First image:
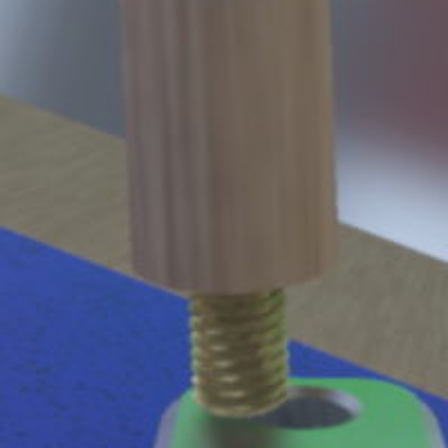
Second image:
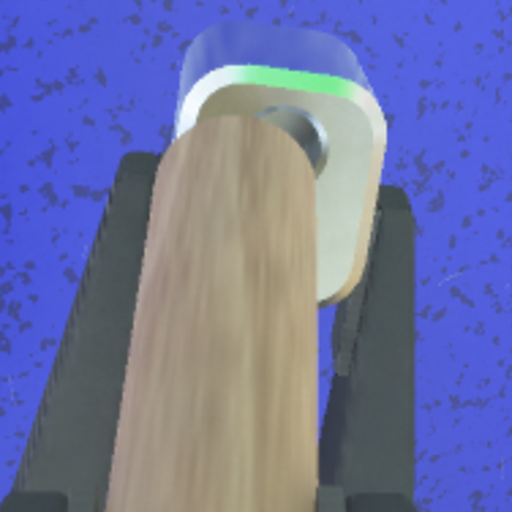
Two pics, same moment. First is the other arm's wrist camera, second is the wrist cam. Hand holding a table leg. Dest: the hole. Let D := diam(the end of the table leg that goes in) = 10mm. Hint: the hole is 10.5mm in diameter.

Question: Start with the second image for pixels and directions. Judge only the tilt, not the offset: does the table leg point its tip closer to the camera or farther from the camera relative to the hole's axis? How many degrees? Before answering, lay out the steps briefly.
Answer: Tip at [238, 150]
50 mm back along its center line: [226, 313]
If it were straight, that would be at [250, 276]
The difference has a component of 34.1 px farther from the camera
At about 9.02 px/mm, that's 34.1 / 9.02 = 3.8 mm
Its rear end leans asin(3.8 / 50) = 4° that way, so its tip points closer to the camera
So: closer, 4 deg
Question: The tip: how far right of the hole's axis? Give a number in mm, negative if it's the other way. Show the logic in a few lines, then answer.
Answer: Tip at [238, 150], hole at [283, 149]
Gap along the axis ≈ 1.3 mm
Pushed straight in, it lands at [238, 148]
Its miss has a component of 44.3 px left
Scale that way ≈ 7.34 px/mm
Offset = 44.3 / 7.34 = 6.0 mm
So: -6.0
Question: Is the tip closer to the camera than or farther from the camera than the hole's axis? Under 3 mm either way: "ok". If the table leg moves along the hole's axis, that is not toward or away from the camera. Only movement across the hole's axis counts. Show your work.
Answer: The second image: tip at [238, 150], hole at [283, 149]
The first image: tip at [241, 397], hole at [301, 406]
Let g be the gap along the axis, d the offset away from the second image's camera, and s the offset to the right in the second image
s ≈ -6.0 mm
In the second image it looks -1.0 mm out along the axis: 0.27 g + 0.96 d + 0.05 s = -1.0
In the first image it looks 0.9 mm out along the axis: 0.93 g - 0.34 d + 0.11 s = 0.9
Solving: g = 1.3 mm, d = -1.1 mm
So: ok
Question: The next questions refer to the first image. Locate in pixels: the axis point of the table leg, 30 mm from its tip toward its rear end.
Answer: [229, 109]
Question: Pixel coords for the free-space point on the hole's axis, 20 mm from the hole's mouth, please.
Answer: [303, 215]
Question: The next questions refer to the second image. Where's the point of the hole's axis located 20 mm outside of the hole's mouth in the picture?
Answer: [291, 191]
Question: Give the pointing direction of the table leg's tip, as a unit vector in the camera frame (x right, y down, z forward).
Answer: [0.05, -0.31, 0.95]
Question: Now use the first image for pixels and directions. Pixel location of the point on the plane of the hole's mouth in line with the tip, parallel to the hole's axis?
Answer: [241, 408]
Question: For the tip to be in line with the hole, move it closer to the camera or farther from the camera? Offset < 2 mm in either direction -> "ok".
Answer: ok
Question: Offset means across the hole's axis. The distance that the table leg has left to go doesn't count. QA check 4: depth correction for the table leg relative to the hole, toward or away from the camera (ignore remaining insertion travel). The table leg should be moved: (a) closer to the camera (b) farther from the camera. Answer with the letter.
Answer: b
